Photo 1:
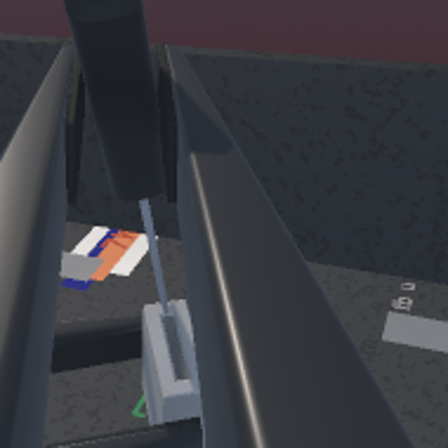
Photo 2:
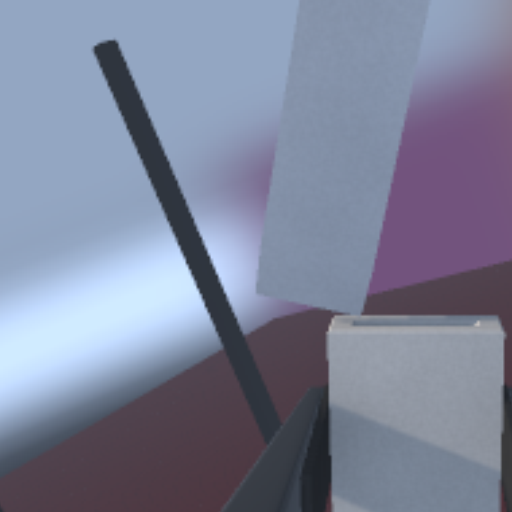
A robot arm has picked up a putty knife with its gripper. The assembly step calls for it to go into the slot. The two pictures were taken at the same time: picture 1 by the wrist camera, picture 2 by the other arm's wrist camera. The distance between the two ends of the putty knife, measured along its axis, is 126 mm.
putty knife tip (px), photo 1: (160,284)
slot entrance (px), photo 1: (175,345)
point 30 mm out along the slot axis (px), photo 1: (178,273)
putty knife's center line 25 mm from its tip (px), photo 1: (152,244)
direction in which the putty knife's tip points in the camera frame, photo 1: [0.11, 0.61, 0.78]
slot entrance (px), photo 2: (416,322)
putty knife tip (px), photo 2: (308,304)
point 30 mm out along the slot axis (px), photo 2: (416,135)
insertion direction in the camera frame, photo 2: [0.00, 0.95, 0.31]
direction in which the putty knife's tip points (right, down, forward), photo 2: [-0.22, 0.88, 0.43]
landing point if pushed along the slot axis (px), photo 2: (309,323)
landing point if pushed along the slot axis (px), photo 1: (159,291)
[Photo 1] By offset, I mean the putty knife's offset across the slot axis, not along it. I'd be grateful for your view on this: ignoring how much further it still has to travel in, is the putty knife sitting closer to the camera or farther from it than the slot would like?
farther
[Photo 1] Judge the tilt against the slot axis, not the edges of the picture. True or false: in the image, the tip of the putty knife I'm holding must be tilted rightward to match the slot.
False
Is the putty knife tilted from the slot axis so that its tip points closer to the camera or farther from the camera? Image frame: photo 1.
farther
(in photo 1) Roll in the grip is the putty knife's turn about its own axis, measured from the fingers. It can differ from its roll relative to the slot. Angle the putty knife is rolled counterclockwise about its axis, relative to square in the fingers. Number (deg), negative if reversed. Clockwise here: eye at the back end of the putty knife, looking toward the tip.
9
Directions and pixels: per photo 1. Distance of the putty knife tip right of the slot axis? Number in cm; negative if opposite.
-0.46
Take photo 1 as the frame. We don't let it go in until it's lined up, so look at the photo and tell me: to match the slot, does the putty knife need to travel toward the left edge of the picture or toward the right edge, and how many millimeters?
Toward the right edge, 4.6 mm
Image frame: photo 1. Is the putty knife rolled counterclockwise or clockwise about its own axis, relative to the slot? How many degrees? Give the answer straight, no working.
0°
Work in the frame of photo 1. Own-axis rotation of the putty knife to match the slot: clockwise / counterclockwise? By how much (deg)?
0°
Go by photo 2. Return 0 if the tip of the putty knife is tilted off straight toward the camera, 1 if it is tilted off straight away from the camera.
1
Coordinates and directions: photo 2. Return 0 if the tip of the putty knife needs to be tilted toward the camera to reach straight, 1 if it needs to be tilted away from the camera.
0
